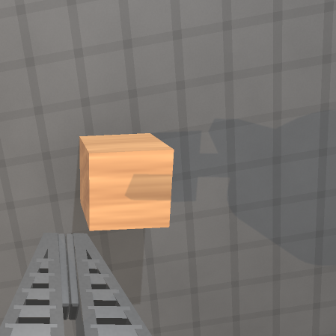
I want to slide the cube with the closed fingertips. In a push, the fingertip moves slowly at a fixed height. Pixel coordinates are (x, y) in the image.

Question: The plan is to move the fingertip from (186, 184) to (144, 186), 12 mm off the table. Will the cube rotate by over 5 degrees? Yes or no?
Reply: Yes
